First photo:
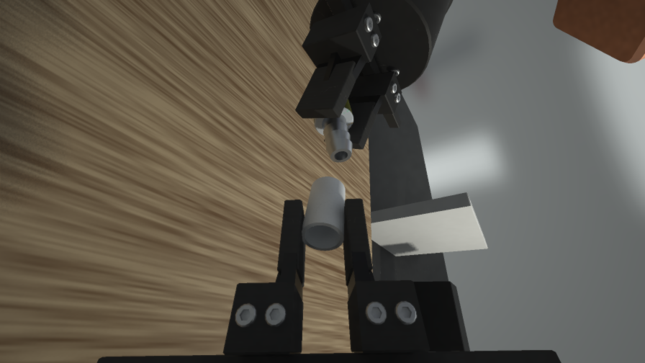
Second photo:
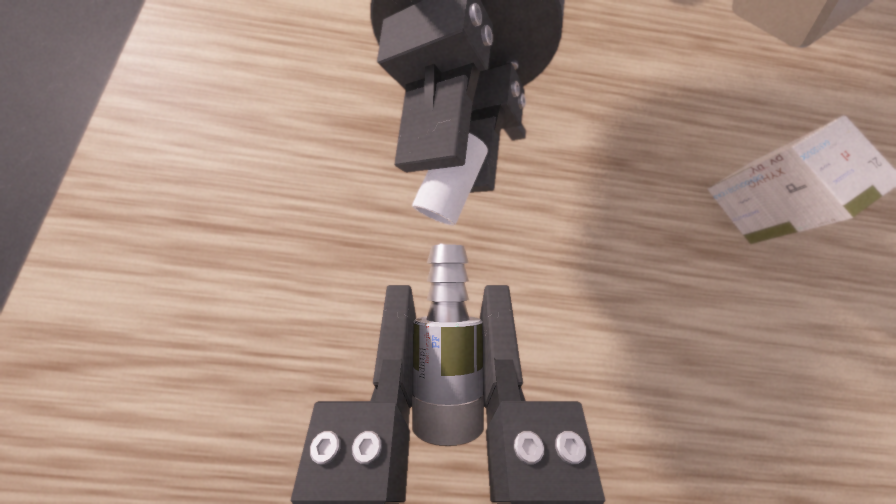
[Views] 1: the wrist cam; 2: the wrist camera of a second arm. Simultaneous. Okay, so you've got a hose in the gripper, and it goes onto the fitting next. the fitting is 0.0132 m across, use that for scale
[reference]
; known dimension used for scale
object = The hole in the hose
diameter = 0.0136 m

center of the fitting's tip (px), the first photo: (341, 155)
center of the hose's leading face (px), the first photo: (328, 190)
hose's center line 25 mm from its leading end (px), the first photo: (323, 229)
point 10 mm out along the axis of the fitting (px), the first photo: (344, 172)
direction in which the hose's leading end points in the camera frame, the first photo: [0.10, -0.60, 0.80]
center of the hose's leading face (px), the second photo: (433, 216)
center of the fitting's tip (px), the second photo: (448, 246)
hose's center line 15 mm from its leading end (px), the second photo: (450, 178)
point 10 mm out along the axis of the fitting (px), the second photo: (448, 214)
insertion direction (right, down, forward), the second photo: [0.00, 1.00, -0.08]
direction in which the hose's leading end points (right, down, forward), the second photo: [-0.40, 0.91, -0.07]
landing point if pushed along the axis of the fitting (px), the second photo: (433, 249)
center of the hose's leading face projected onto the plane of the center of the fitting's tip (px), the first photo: (325, 170)
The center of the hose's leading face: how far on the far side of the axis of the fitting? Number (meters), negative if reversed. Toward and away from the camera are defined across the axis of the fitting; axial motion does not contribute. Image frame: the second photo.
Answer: +0.0122
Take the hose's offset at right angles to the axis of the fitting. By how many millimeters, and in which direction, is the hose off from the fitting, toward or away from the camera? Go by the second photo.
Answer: 12.2 mm away from the camera
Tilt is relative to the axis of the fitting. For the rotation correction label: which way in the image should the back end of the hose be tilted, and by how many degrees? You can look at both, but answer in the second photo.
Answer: Left, 24°
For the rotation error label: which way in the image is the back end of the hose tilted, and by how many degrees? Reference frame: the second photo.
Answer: Right, 24°
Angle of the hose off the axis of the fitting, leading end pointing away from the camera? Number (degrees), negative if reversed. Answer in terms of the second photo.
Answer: +1
